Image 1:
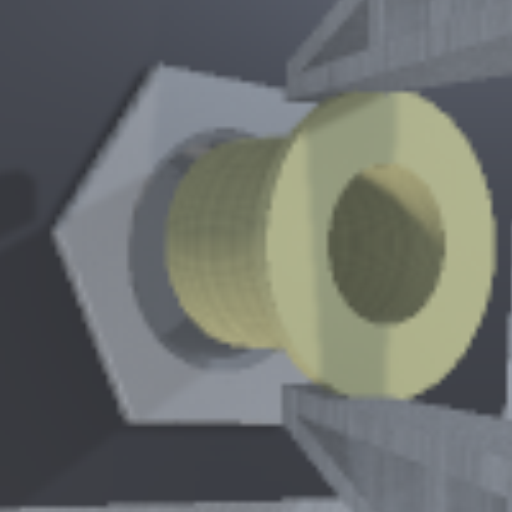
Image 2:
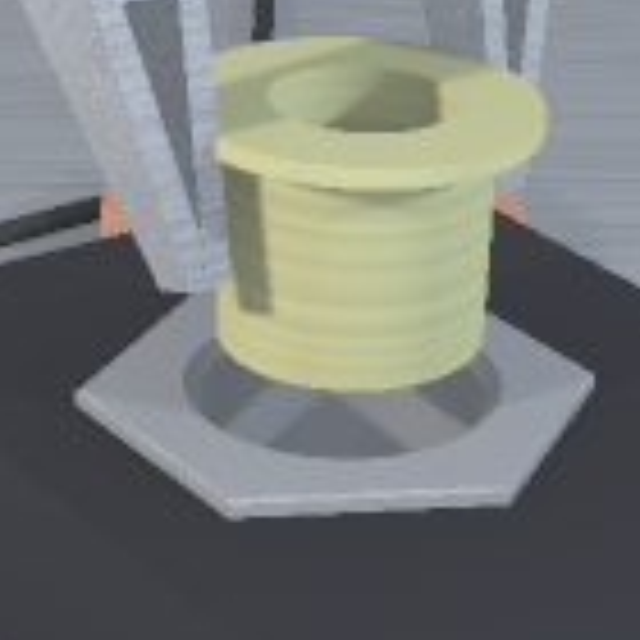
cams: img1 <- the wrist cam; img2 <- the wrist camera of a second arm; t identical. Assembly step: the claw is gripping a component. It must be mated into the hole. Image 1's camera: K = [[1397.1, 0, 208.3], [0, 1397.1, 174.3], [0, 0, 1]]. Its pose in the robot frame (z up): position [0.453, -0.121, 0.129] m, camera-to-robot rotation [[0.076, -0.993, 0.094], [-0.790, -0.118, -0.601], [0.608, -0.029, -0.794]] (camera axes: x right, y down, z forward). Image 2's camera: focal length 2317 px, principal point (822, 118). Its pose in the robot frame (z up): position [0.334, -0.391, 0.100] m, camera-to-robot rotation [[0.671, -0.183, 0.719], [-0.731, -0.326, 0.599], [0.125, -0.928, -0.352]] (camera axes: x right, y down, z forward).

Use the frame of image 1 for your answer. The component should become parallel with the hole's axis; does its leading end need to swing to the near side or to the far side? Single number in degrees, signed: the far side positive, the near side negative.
0
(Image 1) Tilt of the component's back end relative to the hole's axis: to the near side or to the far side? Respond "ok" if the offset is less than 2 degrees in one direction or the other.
ok
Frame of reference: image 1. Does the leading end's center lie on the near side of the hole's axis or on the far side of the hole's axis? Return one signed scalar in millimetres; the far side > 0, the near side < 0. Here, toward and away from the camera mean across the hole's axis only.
-0.6
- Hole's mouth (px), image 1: (228, 249)
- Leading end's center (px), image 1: (249, 242)
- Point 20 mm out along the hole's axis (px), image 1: (337, 252)
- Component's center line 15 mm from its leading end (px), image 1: (332, 243)
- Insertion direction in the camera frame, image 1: [-0.61, 0.03, 0.79]
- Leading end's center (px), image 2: (351, 329)
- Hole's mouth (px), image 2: (344, 379)
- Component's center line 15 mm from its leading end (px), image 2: (358, 187)
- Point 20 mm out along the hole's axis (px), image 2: (355, 191)
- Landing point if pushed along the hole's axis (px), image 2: (348, 374)
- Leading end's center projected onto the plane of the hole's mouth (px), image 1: (225, 241)
